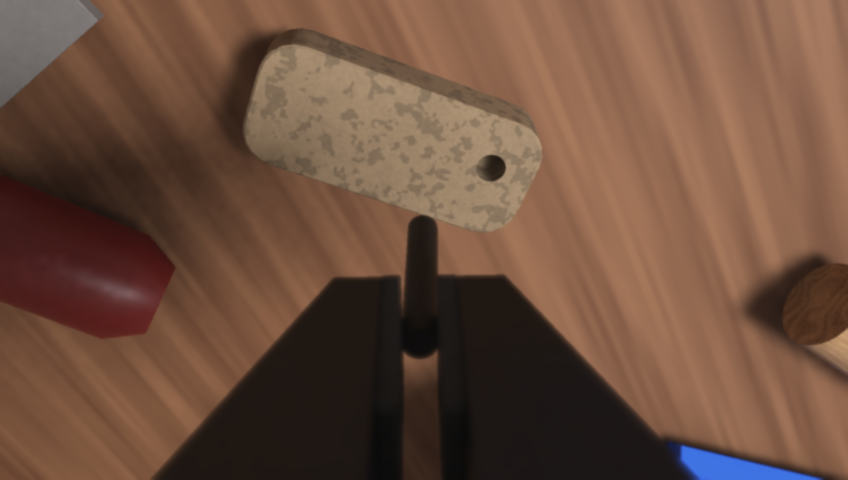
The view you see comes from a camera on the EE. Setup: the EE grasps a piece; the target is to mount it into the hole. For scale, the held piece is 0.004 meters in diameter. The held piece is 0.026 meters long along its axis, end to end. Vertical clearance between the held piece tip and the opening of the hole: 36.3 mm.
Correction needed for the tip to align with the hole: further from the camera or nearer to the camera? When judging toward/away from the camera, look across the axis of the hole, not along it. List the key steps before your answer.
Tip at (422, 228), hole at (491, 168)
Gap along the axis ≈ 36.3 mm
Pushed straight in, it lands at (420, 123)
Its miss has a component of 52.4 px nearer to the camera
Scale that way ≈ 5.17 px/mm
Offset = 52.4 / 5.17 = 10.1 mm
=> further

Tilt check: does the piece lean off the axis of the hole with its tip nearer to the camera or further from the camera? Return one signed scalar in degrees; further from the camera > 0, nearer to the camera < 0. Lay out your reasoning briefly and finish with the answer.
If it were straight, the piece would be seen about 30° from end-on
It's seen about 28° from end-on
Its tail end leans 30 - 28 = 2° nearer to the camera, so its tip points further from the camera
=> 2

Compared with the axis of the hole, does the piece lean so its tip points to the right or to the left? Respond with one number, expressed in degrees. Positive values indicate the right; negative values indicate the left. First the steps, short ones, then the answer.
Tip at (422, 228)
20 mm back along its center line: (420, 311)
If it were straight, that would be at (424, 316)
The difference has a component of 3.4 px to the left
At about 8.82 px/mm, that's 3.4 / 8.82 = 0.4 mm
Its tail end leans asin(0.4 / 20) = 1° that way, so its tip points to the right
=> 1

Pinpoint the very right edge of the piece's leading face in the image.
(437, 226)

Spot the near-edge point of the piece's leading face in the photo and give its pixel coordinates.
(420, 215)

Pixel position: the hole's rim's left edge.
(476, 170)

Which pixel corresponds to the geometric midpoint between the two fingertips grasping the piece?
(420, 331)

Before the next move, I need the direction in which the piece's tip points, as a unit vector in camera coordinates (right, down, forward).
[0.01, -0.48, 0.88]

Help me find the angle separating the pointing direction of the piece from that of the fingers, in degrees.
2°

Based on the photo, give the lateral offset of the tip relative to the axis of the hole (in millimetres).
15.3 mm
